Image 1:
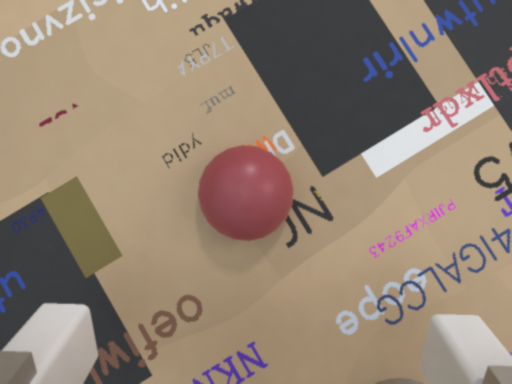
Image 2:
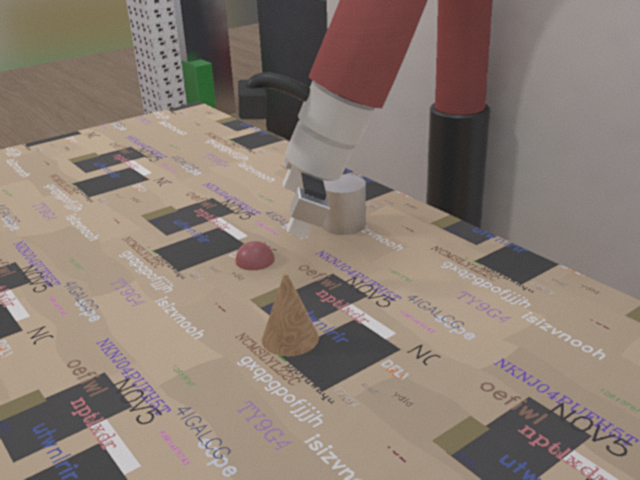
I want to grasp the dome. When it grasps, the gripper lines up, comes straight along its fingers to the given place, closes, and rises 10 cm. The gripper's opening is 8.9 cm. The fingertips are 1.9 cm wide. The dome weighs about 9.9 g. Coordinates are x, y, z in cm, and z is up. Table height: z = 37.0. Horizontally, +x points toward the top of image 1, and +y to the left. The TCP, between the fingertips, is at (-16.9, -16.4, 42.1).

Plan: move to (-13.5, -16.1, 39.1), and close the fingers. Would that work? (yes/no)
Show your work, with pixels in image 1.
Open fingertips: (127, 209) and (373, 215)
Their height above the table: 2.1 cm
Way in: clear.
Between the pads: nothing. They close 0.2 cm short of it.
Answer: no

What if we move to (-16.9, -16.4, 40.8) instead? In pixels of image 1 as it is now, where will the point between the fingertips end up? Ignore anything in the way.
(258, 321)

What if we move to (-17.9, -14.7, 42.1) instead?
(196, 370)

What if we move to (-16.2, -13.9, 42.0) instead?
(168, 307)
